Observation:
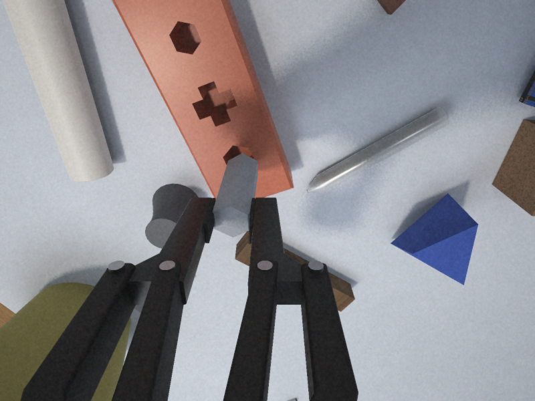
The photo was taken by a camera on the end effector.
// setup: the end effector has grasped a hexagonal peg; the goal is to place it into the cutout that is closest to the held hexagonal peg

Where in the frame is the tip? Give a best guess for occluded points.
[243, 167]

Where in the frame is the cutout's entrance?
[239, 159]

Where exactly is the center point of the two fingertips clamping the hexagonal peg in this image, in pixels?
[234, 206]

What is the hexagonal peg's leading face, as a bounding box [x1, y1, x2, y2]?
[230, 154, 256, 179]

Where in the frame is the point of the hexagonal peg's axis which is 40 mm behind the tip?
[234, 210]

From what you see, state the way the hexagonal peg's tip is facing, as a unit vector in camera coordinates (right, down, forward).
[0.03, -0.56, 0.83]

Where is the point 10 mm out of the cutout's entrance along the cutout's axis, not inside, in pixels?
[238, 167]

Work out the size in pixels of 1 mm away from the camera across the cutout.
1.6

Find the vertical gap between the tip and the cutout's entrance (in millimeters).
10.1 mm

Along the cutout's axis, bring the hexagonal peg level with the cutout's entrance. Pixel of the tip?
[244, 160]

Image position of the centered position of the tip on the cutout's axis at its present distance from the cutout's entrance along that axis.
[238, 167]

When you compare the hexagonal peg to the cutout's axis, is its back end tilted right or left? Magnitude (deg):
Left, 2.6°

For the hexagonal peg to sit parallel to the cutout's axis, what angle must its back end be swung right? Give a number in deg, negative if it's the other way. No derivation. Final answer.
2.6

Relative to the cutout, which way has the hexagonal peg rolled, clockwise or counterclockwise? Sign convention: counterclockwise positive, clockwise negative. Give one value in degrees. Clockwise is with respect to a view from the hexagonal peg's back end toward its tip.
-19.7

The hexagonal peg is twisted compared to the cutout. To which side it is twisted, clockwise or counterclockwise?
Clockwise

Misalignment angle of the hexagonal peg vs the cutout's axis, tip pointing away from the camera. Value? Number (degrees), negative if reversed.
-3.4

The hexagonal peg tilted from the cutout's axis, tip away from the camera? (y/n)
No
